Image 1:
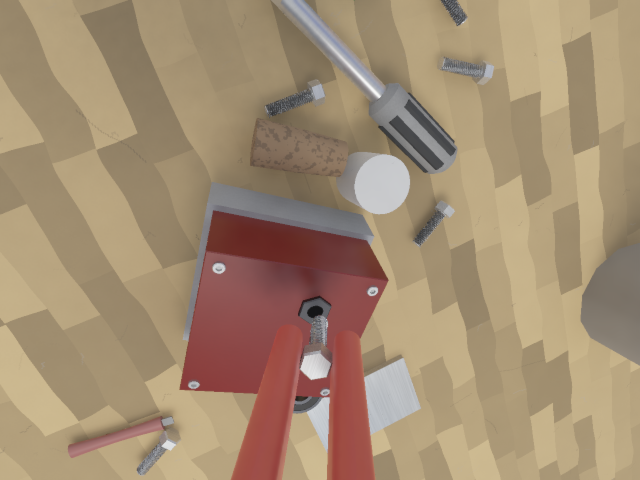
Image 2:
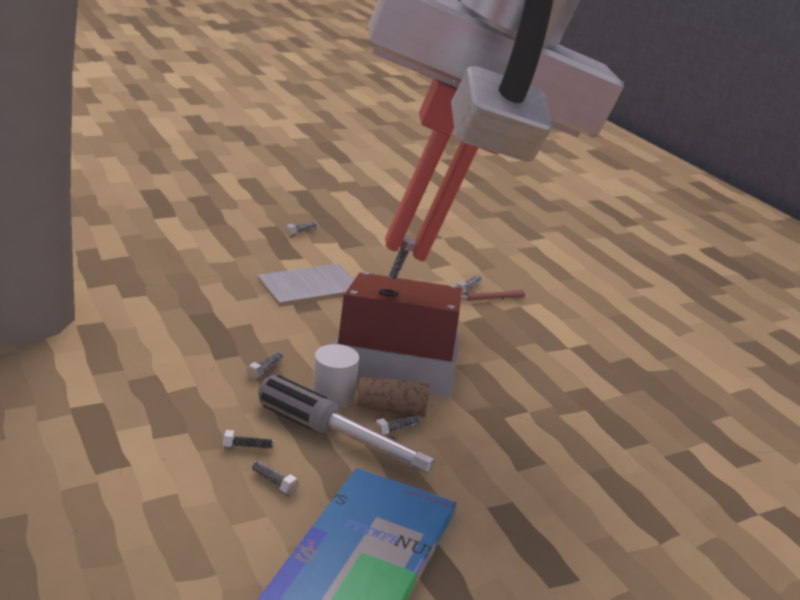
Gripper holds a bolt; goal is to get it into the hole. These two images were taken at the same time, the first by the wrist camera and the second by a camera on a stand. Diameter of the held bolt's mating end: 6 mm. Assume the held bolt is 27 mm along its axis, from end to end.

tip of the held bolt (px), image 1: (319, 322)
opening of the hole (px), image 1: (315, 311)
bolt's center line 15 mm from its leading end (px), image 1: (317, 344)
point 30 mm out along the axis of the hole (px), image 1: (329, 373)
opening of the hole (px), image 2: (389, 291)
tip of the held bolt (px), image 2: (392, 276)
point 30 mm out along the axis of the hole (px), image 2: (395, 244)
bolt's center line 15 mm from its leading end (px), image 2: (401, 256)
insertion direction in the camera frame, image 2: [-0.13, 0.96, 0.23]
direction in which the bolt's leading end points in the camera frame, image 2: [-0.39, 0.83, 0.41]
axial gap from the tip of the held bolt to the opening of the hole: 10 mm
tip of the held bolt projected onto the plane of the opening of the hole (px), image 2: (390, 292)
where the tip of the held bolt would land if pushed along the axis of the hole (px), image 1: (315, 304)
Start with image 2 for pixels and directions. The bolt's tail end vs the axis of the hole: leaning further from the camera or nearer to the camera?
nearer
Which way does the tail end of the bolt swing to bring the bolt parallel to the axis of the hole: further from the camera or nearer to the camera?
further
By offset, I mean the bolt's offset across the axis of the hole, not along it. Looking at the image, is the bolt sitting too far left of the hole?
No
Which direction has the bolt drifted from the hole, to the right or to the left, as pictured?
It has drifted to the right.
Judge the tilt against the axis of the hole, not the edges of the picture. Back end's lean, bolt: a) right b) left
a
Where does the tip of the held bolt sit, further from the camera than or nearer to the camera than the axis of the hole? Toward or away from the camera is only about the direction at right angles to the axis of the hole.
nearer
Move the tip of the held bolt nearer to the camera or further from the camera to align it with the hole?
further
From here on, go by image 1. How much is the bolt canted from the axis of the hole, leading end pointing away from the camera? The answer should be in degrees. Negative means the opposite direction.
17.5
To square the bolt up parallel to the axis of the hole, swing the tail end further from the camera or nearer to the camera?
further
